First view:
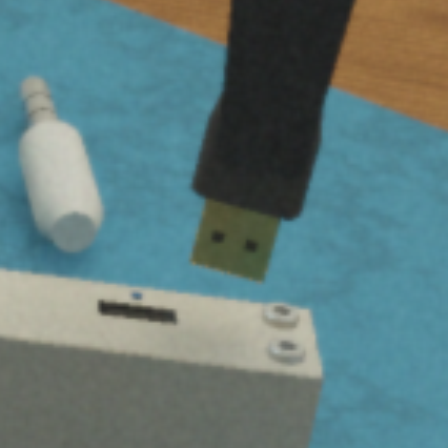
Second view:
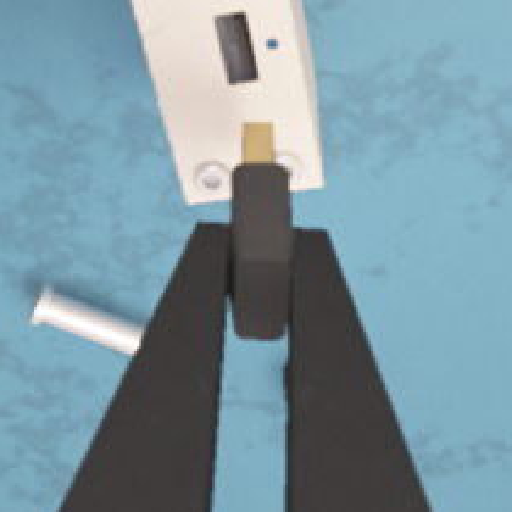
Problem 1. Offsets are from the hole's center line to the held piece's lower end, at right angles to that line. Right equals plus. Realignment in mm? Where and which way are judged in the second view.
-3.1 mm

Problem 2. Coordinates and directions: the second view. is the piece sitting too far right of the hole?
yes

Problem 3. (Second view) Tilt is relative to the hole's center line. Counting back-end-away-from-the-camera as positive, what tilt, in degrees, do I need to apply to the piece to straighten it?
-3 degrees

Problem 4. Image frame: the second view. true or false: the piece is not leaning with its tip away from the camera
true

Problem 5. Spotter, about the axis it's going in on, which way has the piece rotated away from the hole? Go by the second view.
Clockwise

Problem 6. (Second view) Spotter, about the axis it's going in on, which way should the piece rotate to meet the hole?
Counterclockwise

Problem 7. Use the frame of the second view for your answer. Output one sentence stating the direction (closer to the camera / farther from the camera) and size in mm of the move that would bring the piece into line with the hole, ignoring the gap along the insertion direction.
Move it 12.3 mm closer to the camera.

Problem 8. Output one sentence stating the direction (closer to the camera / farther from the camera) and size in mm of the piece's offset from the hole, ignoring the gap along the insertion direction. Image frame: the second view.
The piece is 12.3 mm farther from the camera.

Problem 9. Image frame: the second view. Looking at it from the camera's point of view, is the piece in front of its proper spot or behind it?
behind
